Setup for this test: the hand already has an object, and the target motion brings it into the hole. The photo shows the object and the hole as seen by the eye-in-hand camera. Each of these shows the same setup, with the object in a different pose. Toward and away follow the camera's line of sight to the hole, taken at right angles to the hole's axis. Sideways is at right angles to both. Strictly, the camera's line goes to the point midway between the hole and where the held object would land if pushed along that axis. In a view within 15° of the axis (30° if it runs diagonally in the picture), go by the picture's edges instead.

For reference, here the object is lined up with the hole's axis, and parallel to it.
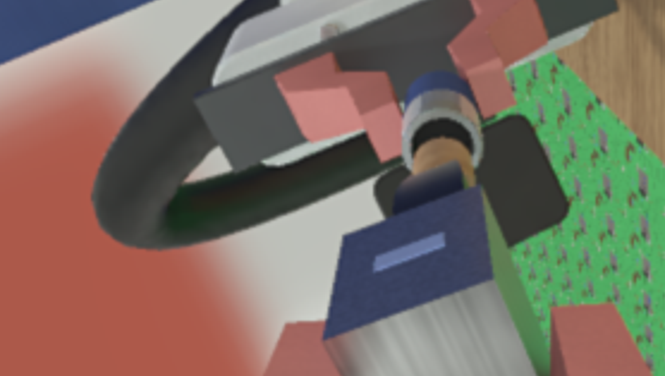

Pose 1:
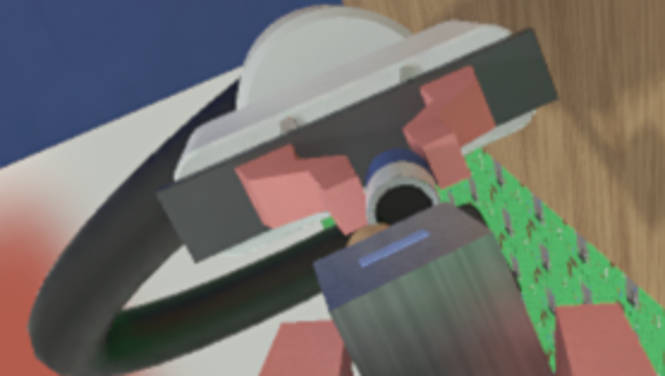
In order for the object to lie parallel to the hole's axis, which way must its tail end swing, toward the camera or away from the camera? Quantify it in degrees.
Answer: away, 7°
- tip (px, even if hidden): (375, 250)
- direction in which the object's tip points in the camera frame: [-0.29, -0.14, 0.95]

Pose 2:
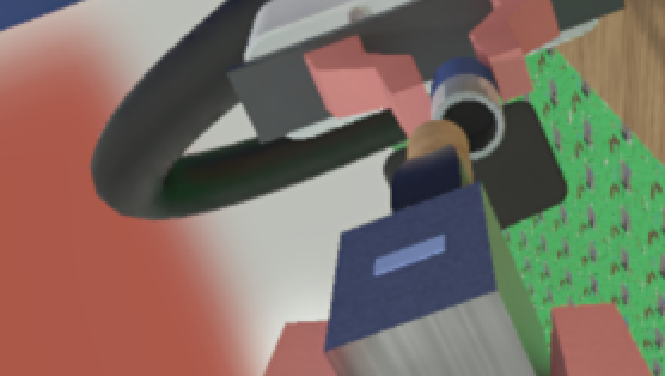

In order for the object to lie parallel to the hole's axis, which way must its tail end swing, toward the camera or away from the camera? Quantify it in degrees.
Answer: toward, 3°
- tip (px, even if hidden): (437, 142)
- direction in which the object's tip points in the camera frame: [-0.11, -0.48, 0.87]

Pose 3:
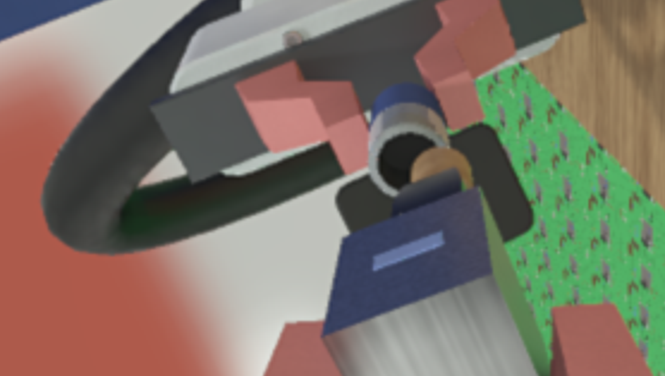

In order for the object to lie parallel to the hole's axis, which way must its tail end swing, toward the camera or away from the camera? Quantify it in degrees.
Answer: away, 2°
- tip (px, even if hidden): (441, 171)
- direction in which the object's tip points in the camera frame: [-0.10, -0.39, 0.91]

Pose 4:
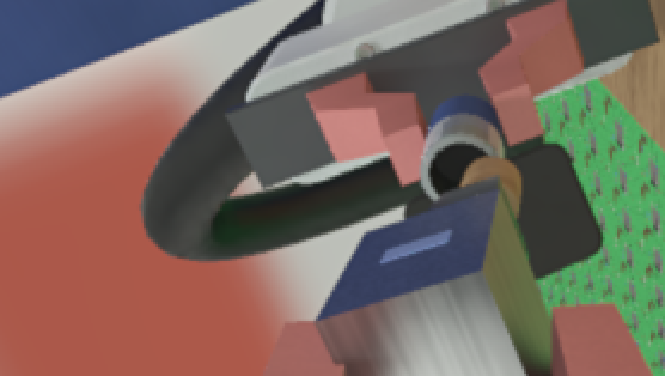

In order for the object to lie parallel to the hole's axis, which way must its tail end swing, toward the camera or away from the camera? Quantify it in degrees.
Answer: away, 2°
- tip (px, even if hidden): (493, 180)
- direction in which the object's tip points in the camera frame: [0.05, -0.36, 0.93]

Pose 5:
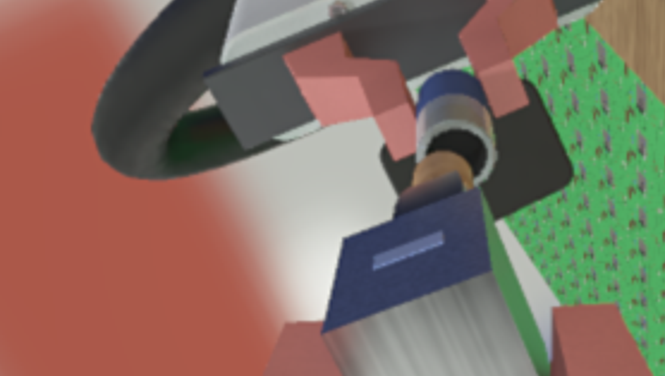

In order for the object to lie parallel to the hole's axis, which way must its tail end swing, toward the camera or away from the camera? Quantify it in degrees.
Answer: away, 9°
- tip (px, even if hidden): (442, 175)
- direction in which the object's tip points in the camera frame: [-0.09, -0.38, 0.92]

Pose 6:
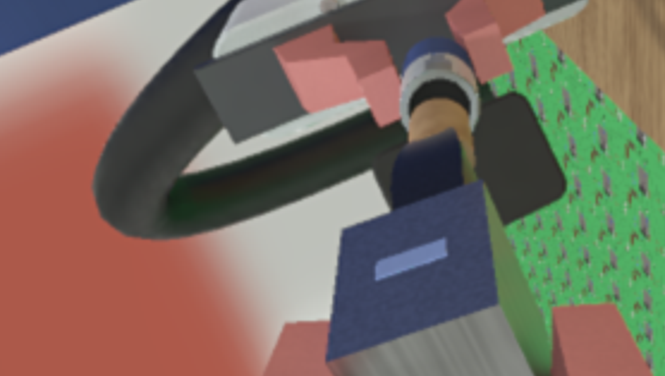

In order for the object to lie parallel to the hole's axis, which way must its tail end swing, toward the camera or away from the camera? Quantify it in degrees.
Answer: toward, 8°
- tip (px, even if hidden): (439, 121)
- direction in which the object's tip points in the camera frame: [-0.10, -0.54, 0.83]

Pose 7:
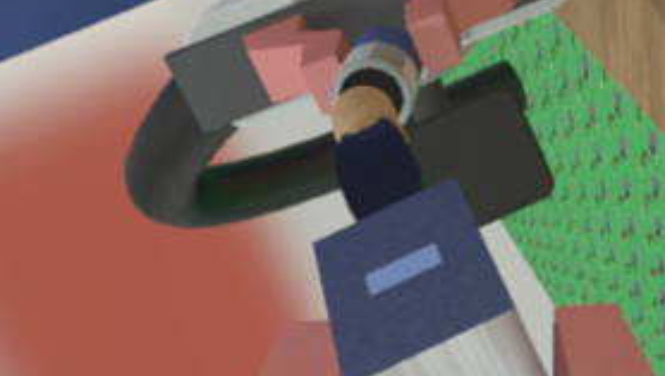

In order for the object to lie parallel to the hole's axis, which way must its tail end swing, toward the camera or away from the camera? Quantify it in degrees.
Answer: toward, 3°
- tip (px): (360, 108)
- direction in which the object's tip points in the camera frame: [-0.32, -0.57, 0.76]
